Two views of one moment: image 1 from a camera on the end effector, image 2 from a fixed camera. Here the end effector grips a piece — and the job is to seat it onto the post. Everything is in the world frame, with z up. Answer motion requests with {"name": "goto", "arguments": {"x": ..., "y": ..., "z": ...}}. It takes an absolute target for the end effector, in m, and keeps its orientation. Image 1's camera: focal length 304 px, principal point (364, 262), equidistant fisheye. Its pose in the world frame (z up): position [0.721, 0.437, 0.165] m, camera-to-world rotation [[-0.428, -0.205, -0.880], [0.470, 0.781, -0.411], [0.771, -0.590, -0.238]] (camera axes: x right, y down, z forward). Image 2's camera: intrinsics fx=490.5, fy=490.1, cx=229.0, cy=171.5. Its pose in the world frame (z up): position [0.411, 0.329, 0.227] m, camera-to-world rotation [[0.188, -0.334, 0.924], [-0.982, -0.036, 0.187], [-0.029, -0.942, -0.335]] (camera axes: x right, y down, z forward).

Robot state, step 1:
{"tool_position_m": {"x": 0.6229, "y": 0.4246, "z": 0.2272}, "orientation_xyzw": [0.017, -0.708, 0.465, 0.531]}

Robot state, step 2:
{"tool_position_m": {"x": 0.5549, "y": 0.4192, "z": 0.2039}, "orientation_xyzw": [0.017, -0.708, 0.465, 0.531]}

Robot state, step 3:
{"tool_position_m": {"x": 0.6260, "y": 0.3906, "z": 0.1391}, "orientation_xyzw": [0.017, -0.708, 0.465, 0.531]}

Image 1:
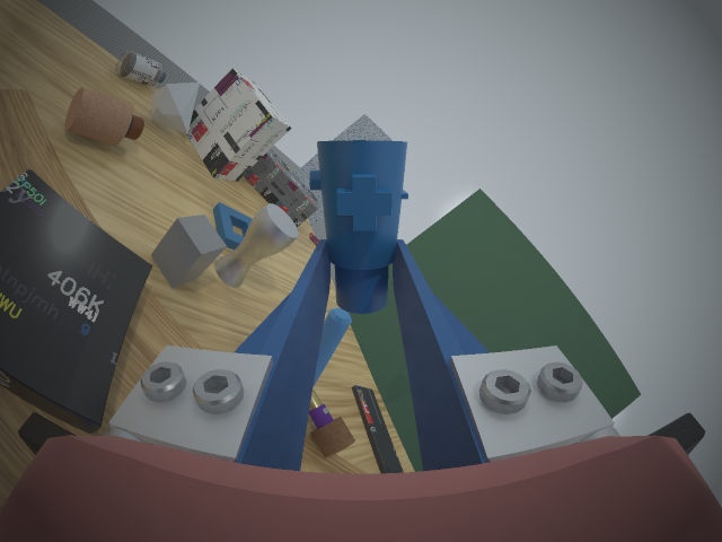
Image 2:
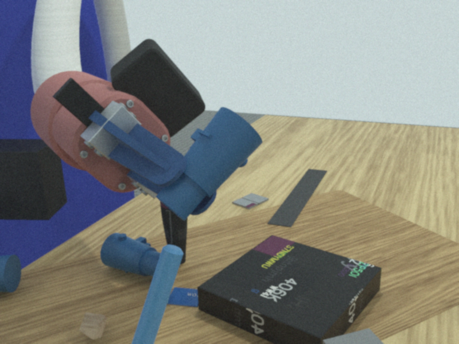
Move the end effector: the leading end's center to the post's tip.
{"name": "goto", "arguments": {"x": 0.6139, "y": 0.3859, "z": 0.1246}}

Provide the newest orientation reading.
[0.017, -0.708, 0.465, 0.531]

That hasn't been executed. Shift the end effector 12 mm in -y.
{"name": "goto", "arguments": {"x": 0.6260, "y": 0.3786, "z": 0.1391}}
